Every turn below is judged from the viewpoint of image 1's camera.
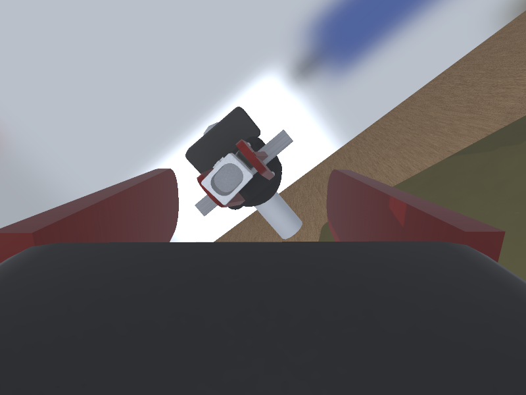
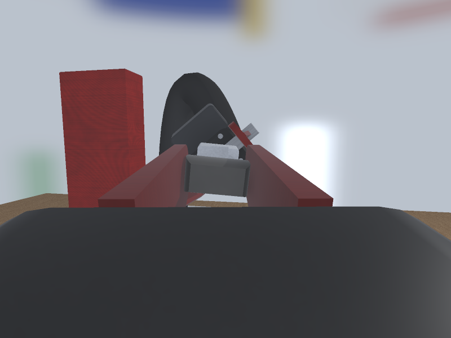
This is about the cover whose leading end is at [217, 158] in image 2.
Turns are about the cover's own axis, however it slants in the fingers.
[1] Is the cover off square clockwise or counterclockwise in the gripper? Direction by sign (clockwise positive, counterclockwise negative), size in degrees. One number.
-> -6
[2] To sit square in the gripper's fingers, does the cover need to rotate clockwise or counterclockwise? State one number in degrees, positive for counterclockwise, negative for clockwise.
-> -6
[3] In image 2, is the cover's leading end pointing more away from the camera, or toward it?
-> away
